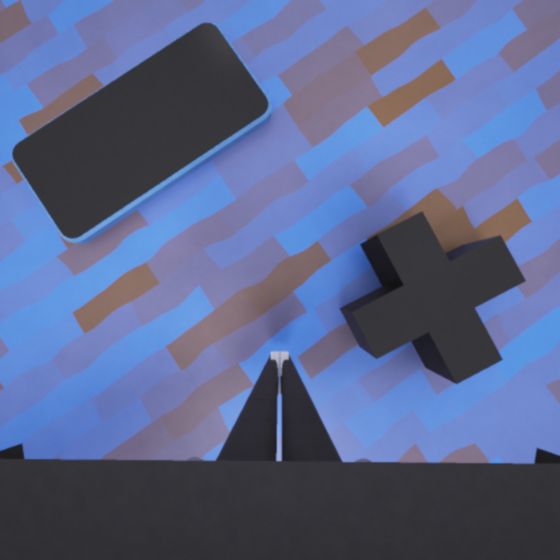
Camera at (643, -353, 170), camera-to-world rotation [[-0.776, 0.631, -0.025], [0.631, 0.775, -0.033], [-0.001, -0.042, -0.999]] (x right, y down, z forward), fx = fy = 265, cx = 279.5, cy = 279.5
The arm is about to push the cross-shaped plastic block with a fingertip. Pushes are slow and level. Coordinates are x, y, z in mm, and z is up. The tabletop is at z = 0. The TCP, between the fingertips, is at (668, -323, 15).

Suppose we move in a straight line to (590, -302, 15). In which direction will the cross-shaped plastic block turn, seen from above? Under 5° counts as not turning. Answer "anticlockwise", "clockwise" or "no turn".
no turn
